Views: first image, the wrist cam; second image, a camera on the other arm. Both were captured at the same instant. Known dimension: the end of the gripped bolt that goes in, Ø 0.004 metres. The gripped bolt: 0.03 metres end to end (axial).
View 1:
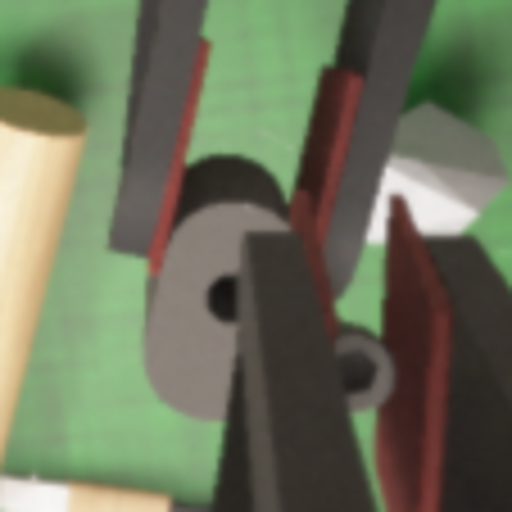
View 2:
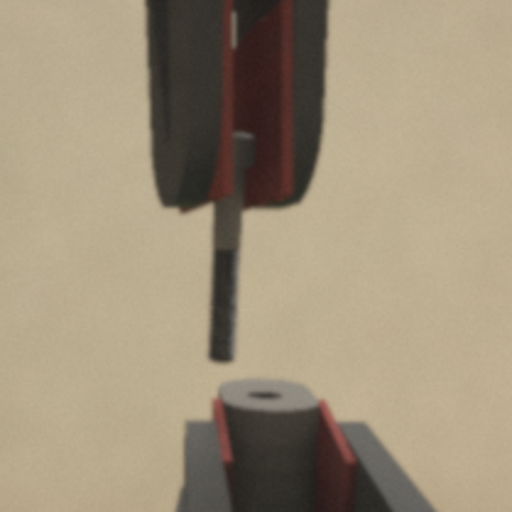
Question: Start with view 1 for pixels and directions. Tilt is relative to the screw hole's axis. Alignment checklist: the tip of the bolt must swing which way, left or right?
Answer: right

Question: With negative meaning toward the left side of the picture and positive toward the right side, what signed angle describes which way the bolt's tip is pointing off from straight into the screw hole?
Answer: -4°

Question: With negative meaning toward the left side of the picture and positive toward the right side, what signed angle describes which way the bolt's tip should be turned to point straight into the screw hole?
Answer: +4°

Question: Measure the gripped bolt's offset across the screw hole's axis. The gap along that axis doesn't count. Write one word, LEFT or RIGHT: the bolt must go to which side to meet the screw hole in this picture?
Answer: LEFT

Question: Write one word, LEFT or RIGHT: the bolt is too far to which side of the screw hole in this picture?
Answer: RIGHT

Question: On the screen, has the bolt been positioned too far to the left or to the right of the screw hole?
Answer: It has been positioned too far to the right.

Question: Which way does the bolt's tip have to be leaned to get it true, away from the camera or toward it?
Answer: Toward

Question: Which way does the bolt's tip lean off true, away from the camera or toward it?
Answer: Away

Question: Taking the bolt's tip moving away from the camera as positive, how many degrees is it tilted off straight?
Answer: 9°
